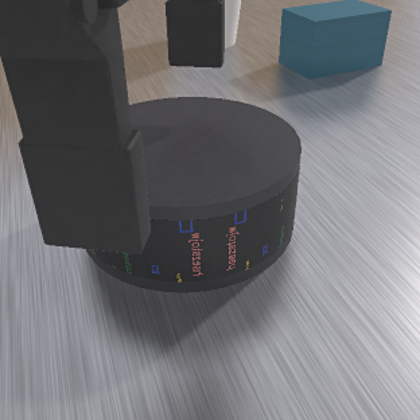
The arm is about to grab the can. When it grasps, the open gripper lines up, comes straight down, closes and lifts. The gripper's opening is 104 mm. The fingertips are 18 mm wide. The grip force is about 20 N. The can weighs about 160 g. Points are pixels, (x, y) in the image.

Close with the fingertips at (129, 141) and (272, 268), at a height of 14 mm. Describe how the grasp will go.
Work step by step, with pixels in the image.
Way in: clear.
The fingers overlap it by 21 mm from their tips.
Width at the pads: 84 mm
Once gripped, the pads press on it head-on.
Weight: about 160 g
Center of mass: (186, 181), 1 mm horizontally from the middle of where it's gripped
The pads can hold that.
Answer: It's held firmly, and lifts cleanly.
